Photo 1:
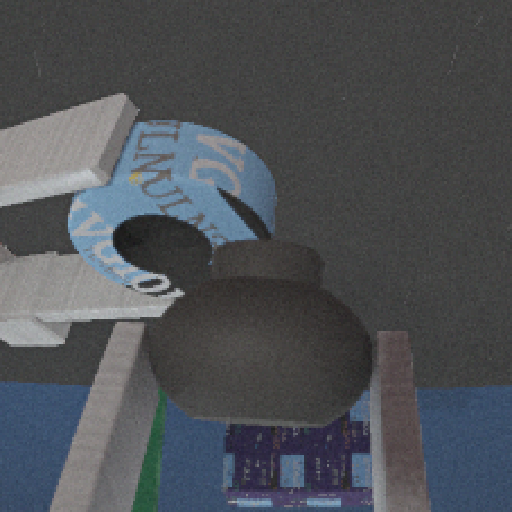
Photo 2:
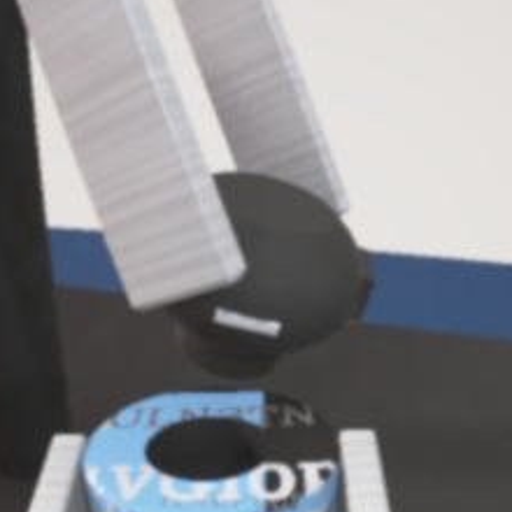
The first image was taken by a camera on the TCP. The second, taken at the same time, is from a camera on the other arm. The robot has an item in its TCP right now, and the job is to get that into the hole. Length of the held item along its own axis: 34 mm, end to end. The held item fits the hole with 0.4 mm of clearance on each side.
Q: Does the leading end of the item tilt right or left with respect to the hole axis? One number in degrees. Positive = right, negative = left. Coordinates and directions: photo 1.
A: -2

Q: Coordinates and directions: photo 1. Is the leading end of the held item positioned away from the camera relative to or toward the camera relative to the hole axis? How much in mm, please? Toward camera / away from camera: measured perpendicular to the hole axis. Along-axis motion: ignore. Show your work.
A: Photo 1: leading end at [268, 255], hole at [162, 246]
Photo 2: leading end at [226, 347], hole at [208, 446]
Let g be the gap along the axis, d the offset away from photo 1's camera, and s the offset to the right in photo 1
s ≈ 23.1 mm
In photo 1 it looks -2.4 mm out along the axis: 0.82 g + 0.57 d - 0.05 s = -2.4
In photo 2 it looks 20.5 mm out along the axis: 0.86 g - 0.34 d + 0.37 s = 20.5
Solving: g = 8.3 mm, d = -14.1 mm
So: toward, 14.1 mm

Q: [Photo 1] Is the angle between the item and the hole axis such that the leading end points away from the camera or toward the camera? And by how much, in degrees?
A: toward, 19°

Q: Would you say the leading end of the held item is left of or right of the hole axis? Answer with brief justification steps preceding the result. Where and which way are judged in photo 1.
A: Leading end at [268, 255], hole at [162, 246]
Gap along the axis ≈ 8.2 mm
Pushed straight in, it lands at [270, 223]
Its miss has a component of 104.5 px right
Scale that way ≈ 4.52 px/mm
Offset = 104.5 / 4.52 = 23.1 mm
So: right
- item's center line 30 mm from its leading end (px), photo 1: [258, 400]
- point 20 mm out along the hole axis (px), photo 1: [148, 323]
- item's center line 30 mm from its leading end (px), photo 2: [264, 220]
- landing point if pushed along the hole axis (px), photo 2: [228, 382]
